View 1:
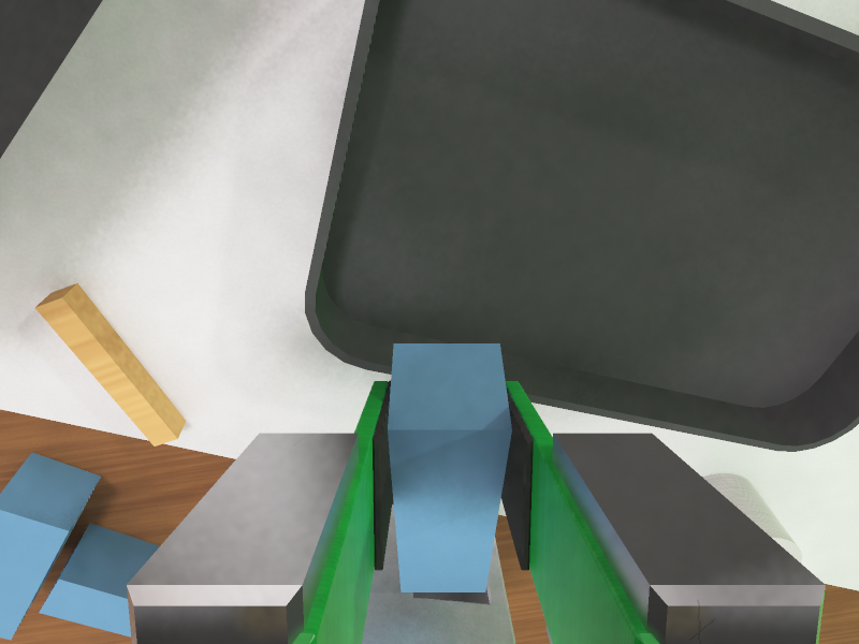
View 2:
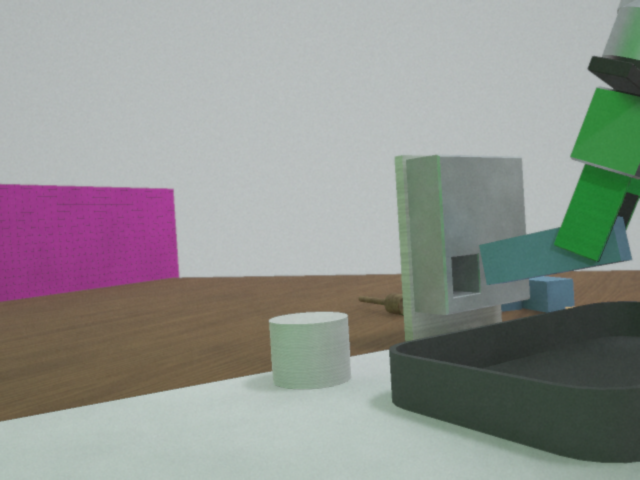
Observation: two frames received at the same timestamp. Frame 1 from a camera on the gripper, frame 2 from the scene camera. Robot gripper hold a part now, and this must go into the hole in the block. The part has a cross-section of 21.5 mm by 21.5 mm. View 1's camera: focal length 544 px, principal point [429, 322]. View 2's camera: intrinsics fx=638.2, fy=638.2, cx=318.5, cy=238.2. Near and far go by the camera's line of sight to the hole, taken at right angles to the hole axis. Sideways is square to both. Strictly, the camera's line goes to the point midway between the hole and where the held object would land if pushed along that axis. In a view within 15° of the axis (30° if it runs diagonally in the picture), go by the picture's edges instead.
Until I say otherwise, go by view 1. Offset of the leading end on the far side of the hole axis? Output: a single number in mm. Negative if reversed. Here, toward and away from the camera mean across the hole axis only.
-7.4
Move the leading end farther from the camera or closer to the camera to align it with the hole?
Farther
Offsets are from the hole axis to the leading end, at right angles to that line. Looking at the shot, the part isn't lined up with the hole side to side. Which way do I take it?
Right
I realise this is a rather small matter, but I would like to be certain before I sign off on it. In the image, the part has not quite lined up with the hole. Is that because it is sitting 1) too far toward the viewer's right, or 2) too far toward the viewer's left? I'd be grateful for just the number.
2
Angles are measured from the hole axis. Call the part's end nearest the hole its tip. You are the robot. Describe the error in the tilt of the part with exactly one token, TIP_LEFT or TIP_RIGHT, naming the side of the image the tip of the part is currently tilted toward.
TIP_RIGHT
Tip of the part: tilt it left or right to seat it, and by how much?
Left by 9°
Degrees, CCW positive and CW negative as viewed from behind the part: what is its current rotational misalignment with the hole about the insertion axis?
-2°
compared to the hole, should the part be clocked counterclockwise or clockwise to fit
counterclockwise
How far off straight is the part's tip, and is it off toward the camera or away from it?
16°, away from the camera
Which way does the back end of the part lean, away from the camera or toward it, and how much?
Toward the camera, 16 degrees.
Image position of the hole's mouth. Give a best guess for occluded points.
[448, 563]
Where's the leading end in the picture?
[442, 550]
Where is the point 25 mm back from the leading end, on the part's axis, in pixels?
[444, 501]
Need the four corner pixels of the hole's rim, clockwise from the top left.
[410, 527], [478, 535], [490, 602], [413, 596]
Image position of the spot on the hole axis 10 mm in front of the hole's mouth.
[458, 541]
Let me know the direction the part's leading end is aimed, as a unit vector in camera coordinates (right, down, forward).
[0.00, 0.75, 0.66]
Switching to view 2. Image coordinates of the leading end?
[491, 264]
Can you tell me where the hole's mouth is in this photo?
[466, 275]
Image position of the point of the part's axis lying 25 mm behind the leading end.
[536, 255]
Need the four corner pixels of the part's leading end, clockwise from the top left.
[478, 244], [495, 245], [503, 283], [486, 285]
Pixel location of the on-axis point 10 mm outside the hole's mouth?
[480, 275]
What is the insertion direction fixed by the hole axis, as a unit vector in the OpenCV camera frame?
[-0.60, 0.02, 0.80]
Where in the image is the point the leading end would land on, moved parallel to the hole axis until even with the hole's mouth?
[472, 264]
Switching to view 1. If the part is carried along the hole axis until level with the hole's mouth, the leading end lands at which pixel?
[430, 579]
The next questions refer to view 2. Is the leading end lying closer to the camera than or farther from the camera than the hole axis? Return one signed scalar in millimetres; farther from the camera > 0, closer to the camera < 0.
5.2
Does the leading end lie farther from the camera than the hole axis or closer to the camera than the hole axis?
Farther
